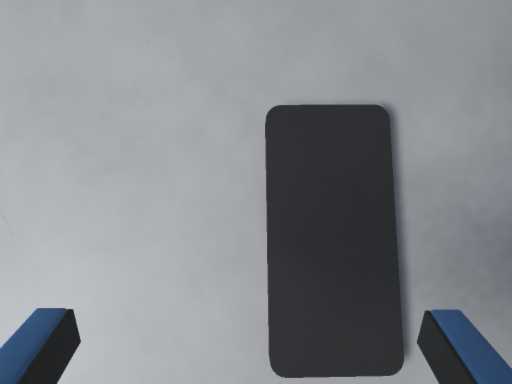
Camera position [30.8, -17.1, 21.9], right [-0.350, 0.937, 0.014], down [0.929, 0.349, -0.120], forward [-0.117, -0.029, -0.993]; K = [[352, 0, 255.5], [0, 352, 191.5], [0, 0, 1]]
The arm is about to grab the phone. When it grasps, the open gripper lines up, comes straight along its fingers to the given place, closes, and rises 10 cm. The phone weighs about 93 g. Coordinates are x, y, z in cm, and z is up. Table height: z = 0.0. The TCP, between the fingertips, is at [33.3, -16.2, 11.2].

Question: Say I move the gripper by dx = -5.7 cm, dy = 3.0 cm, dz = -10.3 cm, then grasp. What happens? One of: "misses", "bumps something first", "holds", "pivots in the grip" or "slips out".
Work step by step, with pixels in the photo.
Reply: Open fingertips: [248, 206] and [414, 207]
Their height above the table: 0.9 cm
Way in: clear.
The fingers overlap it by 0.4 cm from their tips.
Width at the pads: 7.6 cm
Once gripped, the pads press on it head-on.
Weight: about 93 g
Center of mass: [330, 234]
The pads can hold that.
Answer: holds

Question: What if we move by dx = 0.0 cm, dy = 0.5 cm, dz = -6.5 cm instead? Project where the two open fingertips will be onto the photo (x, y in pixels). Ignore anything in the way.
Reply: [155, 293] and [365, 295]

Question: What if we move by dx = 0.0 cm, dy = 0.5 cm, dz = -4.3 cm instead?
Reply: [139, 302] and [381, 303]
